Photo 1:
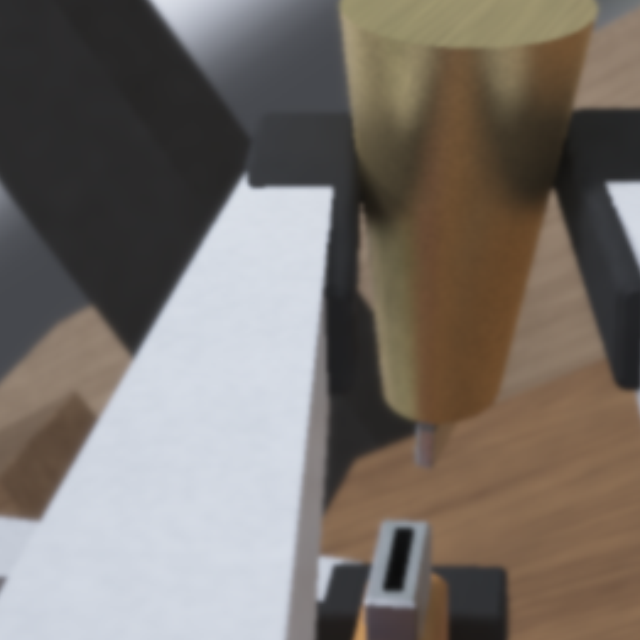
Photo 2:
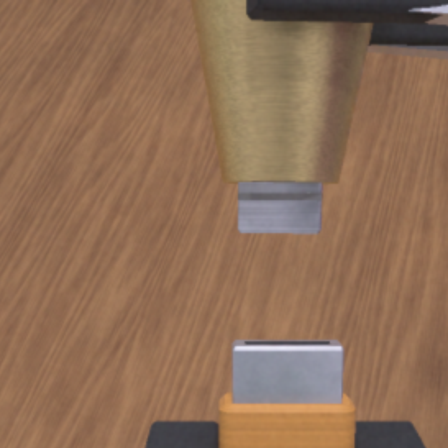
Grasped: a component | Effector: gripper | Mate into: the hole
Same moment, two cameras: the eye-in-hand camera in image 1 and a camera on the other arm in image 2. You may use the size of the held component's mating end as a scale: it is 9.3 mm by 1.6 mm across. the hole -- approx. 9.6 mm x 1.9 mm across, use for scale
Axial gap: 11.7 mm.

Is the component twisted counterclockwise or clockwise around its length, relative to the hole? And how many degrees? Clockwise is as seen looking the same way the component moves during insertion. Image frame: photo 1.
11 degrees clockwise
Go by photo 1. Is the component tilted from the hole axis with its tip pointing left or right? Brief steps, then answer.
Tip at (438, 440)
30 mm back along its center line: (462, 112)
If it were straight, that would be at (437, 109)
The difference has a component of 24.9 px right
At about 12.62 px/mm, that's 24.9 / 12.62 = 2.0 mm
Its back end leans asin(2.0 / 30) = 4° that way, so its tip points left
Final answer: Left
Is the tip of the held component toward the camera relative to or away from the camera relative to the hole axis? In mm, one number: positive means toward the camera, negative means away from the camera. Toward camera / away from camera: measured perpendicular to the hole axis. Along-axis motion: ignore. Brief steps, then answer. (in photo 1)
Photo 1: tip at (438, 440), hole at (399, 558)
Photo 2: tip at (279, 233), hole at (287, 342)
Let g be the gap along the axis, d the offset away from photo 1's camera, and s the offset to the right in photo 1
s ≈ 3.6 mm
In photo 1 it looks 9.8 mm out along the axis: 0.82 g + 0.58 d - 0.01 s = 9.8
In photo 2 it looks -1.0 mm across the axis (right is positive): -0.99 d - 0.17 s = -1.0
Solving: g = 11.7 mm, d = 0.4 mm
Final answer: -0.4
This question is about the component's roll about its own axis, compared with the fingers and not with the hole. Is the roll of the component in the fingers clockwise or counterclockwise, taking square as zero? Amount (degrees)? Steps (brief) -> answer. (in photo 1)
Across its tip, its midline runs from (430, 438) to (447, 442)
Square in the fingers, that would run from (429, 439) to (447, 440)
So it's rolled about 18° clockwise
Final answer: 18 degrees clockwise
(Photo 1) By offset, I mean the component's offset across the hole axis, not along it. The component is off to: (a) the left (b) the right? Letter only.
b
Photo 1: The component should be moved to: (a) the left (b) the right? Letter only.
a
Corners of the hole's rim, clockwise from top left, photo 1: (395, 526), (415, 528), (403, 593), (381, 591)
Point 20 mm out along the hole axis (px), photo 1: (396, 357)
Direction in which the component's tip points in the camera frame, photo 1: [-0.05, 0.94, 0.35]
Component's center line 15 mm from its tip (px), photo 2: (282, 91)
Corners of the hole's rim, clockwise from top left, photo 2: (244, 341), (329, 341), (331, 344), (244, 344)
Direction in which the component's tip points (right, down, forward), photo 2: [-0.01, 0.98, 0.22]
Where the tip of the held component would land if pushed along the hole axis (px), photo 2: (278, 337)
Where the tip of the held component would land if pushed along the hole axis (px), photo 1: (438, 555)
